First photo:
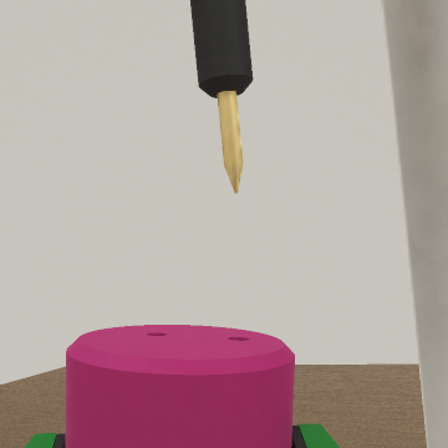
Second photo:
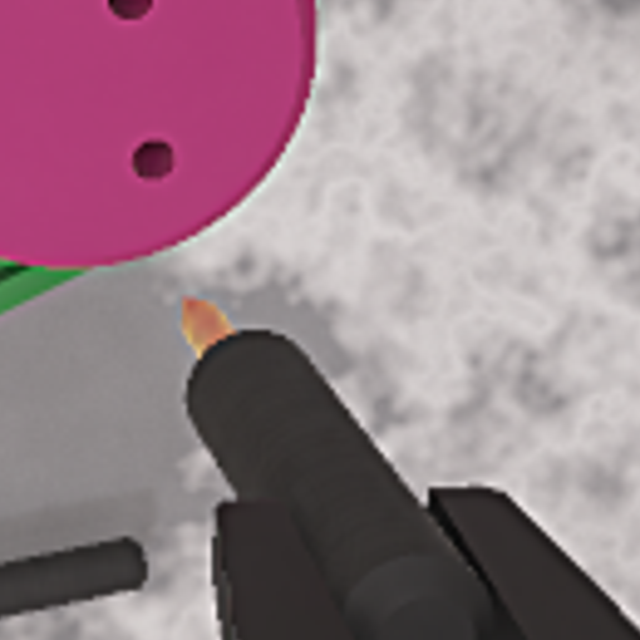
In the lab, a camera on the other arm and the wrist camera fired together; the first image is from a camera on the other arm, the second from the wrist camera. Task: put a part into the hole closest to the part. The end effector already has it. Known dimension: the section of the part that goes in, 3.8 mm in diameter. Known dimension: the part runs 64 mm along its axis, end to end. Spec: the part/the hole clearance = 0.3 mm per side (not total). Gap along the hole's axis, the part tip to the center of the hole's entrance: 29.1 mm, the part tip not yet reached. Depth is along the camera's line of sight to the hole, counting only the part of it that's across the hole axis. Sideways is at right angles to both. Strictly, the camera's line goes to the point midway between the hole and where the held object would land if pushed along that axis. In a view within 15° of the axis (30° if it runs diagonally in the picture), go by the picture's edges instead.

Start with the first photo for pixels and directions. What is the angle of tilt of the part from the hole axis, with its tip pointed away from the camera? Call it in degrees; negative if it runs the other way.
-3.4
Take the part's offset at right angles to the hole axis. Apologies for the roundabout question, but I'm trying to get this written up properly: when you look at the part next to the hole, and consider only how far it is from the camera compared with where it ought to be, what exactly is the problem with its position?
It's too close to the camera
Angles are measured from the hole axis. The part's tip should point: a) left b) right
a
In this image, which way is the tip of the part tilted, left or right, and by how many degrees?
Right, 7.4 degrees
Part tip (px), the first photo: (236, 193)
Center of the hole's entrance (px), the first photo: (238, 338)
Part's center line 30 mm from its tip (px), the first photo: (221, 37)
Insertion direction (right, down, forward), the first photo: [-0.02, 0.99, 0.10]
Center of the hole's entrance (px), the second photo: (153, 160)
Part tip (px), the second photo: (186, 299)
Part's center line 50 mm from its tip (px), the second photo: (360, 551)
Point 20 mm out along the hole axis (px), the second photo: (198, 255)
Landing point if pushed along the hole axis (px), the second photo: (122, 156)
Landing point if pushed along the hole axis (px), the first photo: (231, 340)
